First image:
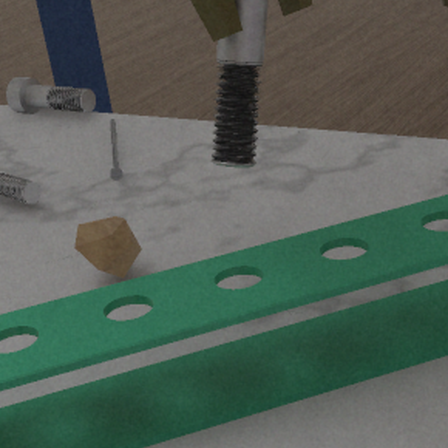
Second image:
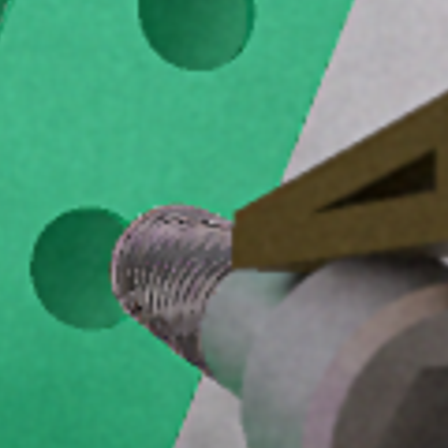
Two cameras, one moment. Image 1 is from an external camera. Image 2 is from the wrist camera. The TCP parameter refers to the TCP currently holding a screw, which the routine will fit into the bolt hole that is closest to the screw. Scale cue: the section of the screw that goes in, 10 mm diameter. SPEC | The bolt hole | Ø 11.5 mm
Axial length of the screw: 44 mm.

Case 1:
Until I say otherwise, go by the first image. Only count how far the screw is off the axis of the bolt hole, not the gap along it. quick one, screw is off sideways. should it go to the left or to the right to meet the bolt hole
to the left
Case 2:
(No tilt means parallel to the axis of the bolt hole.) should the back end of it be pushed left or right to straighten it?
left
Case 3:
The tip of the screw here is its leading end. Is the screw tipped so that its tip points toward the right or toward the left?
Its tip points toward the left.
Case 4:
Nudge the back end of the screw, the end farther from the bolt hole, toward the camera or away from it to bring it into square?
Toward the camera
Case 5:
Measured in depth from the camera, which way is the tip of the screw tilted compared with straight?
Toward the camera
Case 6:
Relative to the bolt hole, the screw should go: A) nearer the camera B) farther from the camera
A
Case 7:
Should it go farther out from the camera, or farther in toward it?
Farther in toward the camera, 1.0 mm.
